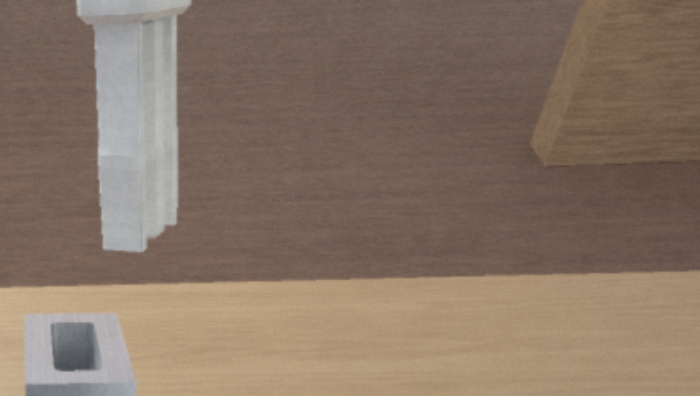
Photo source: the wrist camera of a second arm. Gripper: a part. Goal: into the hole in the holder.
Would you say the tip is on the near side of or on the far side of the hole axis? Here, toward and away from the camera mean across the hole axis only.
Far side
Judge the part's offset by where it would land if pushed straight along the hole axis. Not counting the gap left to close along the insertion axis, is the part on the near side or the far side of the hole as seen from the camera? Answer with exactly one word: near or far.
far
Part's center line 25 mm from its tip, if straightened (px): [150, 43]
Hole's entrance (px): [75, 345]
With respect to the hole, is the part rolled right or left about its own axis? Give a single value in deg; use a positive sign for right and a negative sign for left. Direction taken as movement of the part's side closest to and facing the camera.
-27
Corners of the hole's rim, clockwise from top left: [50, 322], [93, 322], [104, 370], [54, 371]
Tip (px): [141, 235]
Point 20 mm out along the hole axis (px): [76, 200]
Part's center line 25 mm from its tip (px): [137, 43]
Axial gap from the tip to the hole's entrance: 13 mm
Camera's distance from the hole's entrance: 11.9 cm
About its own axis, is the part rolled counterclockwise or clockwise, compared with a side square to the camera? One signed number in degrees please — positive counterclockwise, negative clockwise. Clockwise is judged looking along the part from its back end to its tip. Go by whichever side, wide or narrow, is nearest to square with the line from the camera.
-20
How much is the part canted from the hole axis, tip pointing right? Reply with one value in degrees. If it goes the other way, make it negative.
+4
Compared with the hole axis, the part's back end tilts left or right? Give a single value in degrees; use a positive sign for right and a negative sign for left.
-4
